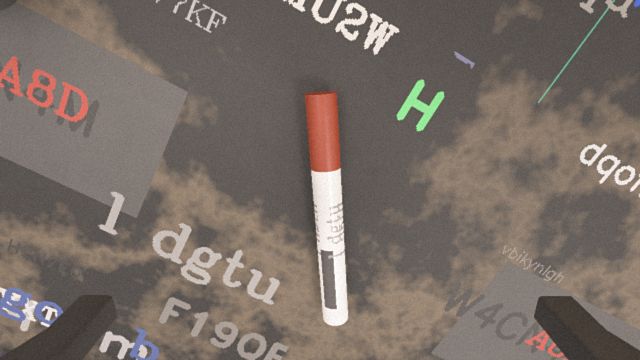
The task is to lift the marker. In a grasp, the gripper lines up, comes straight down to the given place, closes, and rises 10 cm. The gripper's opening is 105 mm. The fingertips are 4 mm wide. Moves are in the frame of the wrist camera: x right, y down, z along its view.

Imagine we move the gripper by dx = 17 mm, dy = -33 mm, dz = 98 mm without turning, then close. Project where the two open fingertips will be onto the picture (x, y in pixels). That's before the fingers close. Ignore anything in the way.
(255, 178) and (453, 177)

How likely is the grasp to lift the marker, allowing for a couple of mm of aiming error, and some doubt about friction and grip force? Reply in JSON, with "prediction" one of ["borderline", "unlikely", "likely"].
{"prediction": "unlikely"}

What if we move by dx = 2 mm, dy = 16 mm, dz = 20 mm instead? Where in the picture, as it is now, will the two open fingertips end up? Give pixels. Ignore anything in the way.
(160, 333) and (503, 334)

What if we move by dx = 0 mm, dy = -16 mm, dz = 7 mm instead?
(130, 238) and (519, 238)
